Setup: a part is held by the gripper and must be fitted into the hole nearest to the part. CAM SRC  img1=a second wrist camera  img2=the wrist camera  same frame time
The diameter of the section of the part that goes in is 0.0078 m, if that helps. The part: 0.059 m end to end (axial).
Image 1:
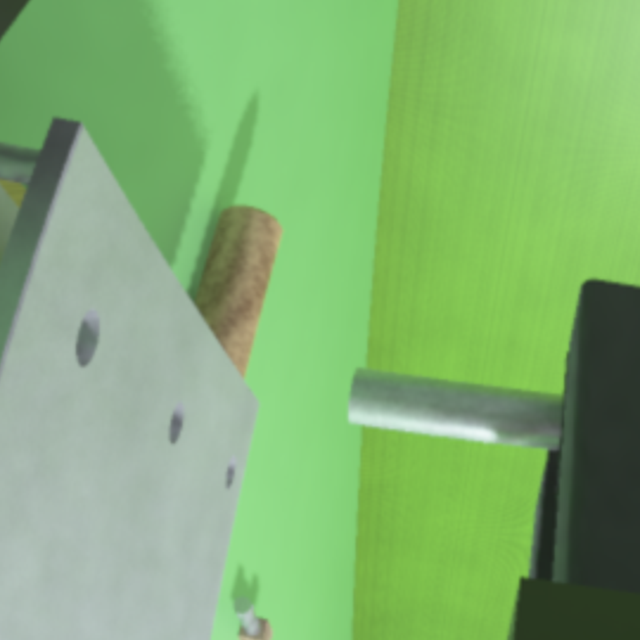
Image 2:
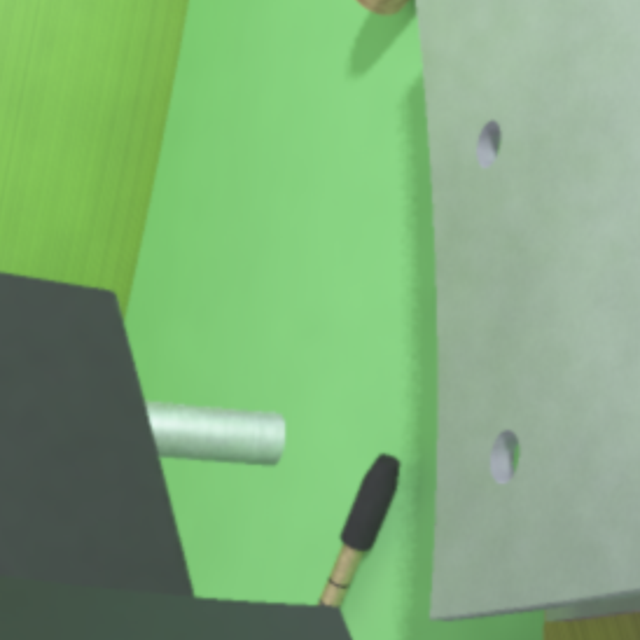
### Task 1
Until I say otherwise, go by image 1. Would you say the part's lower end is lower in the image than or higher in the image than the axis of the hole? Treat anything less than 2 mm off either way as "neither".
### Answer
neither
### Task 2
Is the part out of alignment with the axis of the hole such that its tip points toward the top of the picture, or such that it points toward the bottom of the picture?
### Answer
Down
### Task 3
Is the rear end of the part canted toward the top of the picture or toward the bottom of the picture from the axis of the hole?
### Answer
Up
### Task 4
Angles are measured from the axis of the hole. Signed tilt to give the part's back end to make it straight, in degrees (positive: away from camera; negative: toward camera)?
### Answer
+2°
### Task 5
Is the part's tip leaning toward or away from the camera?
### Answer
It's leaning away from the camera.
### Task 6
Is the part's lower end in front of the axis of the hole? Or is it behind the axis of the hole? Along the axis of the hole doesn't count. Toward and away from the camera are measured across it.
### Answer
In front
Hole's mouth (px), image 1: (88, 338)
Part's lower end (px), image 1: (354, 394)
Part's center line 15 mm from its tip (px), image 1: (461, 410)
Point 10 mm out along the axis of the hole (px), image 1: (150, 352)
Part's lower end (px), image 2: (275, 439)
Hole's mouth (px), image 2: (504, 456)
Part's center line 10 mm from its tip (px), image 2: (210, 434)
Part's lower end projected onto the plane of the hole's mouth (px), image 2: (505, 463)
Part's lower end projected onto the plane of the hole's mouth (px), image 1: (85, 337)
